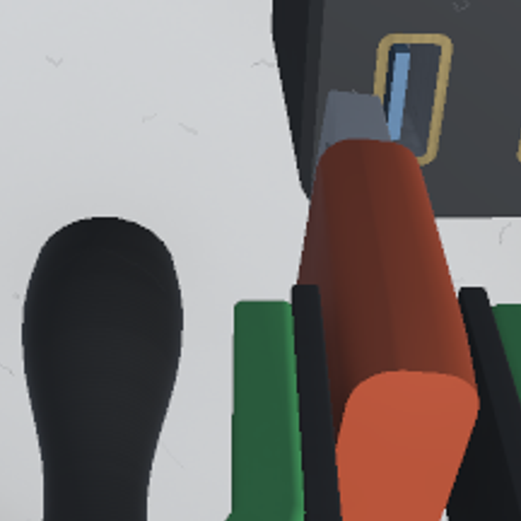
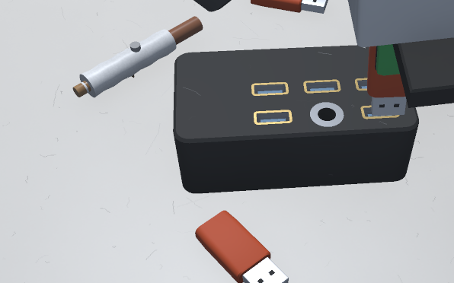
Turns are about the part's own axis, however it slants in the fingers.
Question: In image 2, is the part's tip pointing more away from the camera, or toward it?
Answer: Away
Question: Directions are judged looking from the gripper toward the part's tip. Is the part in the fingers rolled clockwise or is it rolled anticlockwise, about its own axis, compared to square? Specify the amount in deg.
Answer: 5 degrees clockwise
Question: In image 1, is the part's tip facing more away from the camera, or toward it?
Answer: Away
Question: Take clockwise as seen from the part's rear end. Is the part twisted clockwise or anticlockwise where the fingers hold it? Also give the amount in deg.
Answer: 5 degrees clockwise
